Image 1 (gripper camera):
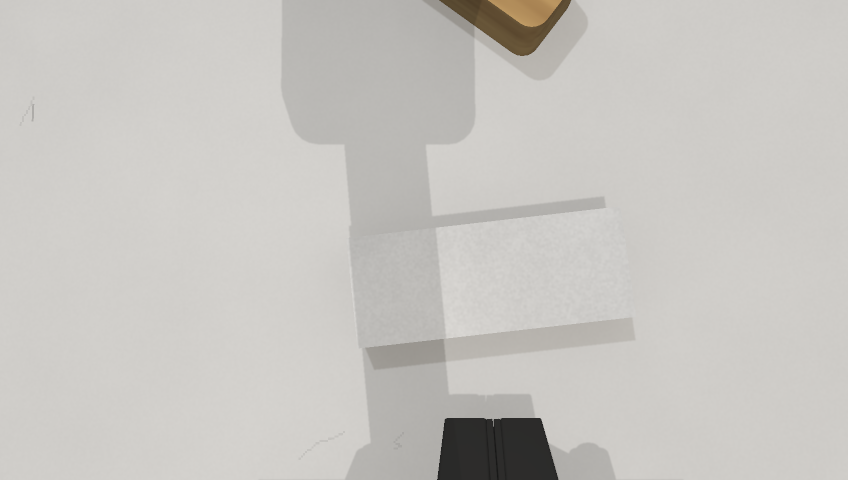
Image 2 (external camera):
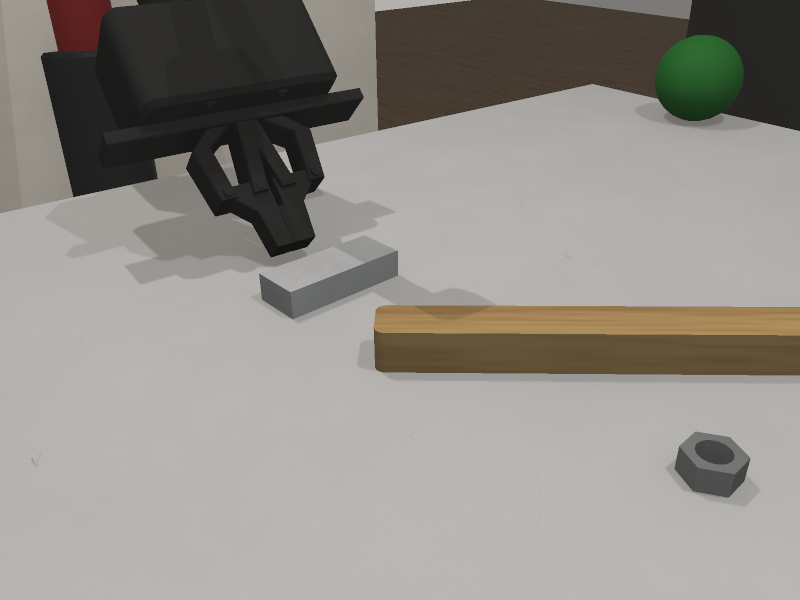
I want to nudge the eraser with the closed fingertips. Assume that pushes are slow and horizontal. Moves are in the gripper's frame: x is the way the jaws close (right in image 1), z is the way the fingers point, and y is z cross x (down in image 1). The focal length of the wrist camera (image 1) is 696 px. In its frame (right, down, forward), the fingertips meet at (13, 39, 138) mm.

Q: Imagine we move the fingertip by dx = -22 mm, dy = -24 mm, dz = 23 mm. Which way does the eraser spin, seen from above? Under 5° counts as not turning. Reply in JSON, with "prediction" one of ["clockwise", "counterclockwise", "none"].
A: {"prediction": "clockwise"}

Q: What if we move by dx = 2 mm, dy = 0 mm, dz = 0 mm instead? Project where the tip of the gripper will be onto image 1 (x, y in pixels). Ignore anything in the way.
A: (499, 437)

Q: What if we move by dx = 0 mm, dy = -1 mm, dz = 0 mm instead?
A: (490, 434)
